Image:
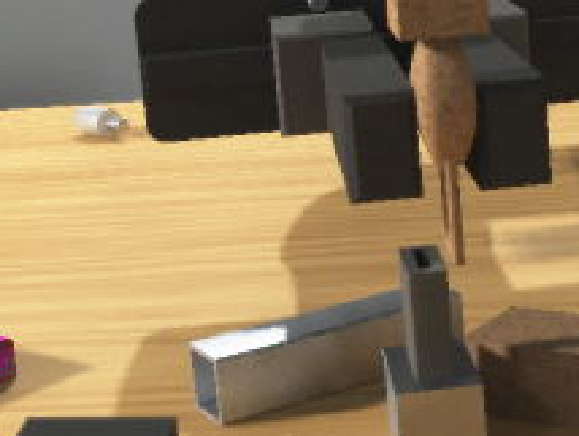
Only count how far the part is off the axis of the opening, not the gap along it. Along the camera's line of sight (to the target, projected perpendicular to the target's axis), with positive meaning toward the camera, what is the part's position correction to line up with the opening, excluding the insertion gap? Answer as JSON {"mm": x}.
{"mm": -7}
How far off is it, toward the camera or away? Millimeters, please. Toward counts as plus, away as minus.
+7 mm
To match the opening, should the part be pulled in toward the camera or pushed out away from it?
Pushed out
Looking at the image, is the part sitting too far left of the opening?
No
